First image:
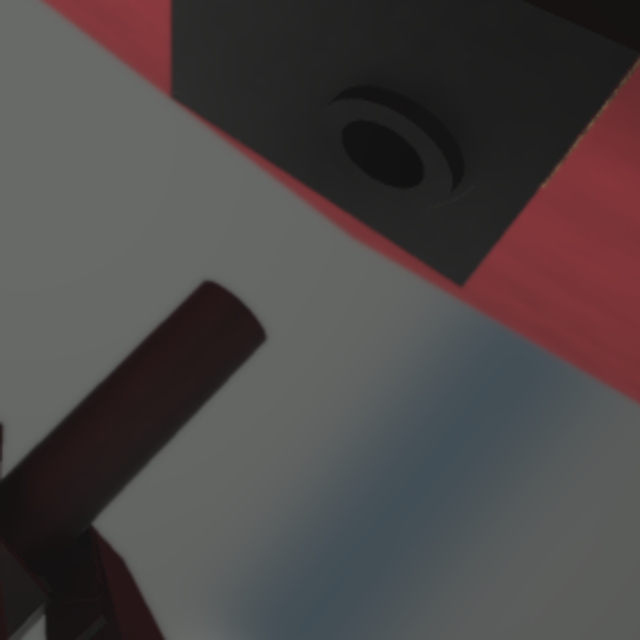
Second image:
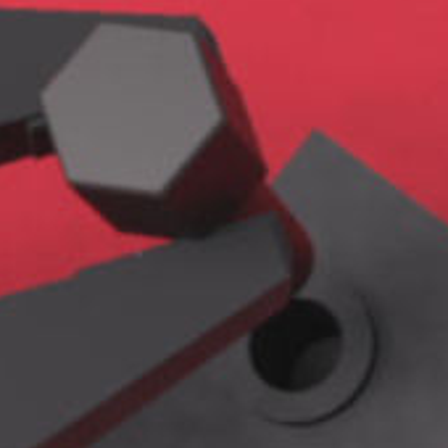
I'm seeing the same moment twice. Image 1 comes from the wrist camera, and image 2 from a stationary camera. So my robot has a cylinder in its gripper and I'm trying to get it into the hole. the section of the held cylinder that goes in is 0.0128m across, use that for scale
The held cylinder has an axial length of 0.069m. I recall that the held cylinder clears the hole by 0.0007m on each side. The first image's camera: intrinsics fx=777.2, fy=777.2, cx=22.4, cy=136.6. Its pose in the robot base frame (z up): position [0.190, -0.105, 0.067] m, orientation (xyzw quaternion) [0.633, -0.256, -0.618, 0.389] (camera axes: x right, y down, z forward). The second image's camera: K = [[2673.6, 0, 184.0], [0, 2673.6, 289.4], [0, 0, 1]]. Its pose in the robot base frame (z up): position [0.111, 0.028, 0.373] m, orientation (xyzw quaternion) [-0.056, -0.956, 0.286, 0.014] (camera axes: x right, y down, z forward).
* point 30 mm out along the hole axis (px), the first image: (266, 282)
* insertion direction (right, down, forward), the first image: [0.71, -0.63, 0.30]
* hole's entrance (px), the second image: (295, 344)
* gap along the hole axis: 34.6 mm
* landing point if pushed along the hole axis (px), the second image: (330, 320)
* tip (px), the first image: (233, 311)
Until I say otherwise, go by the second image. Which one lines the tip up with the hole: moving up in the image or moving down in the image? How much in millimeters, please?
down, 3.3 mm
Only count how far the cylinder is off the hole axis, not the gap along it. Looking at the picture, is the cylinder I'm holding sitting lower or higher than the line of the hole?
higher
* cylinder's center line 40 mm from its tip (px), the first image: (44, 502)
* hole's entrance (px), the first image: (381, 154)
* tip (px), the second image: (267, 259)
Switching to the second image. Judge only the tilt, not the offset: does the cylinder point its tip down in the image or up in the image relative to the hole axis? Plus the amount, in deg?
up, 1°
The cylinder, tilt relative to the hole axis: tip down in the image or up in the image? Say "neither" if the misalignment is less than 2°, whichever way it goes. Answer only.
neither
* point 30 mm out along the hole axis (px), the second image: (238, 295)
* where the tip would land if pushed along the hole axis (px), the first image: (363, 167)
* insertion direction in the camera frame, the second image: [0.29, 0.24, 0.93]
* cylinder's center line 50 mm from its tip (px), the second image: (172, 154)
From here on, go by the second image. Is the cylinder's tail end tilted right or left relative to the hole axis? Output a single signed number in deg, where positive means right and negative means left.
+3
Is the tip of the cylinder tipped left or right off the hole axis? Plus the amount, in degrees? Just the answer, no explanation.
left, 3°
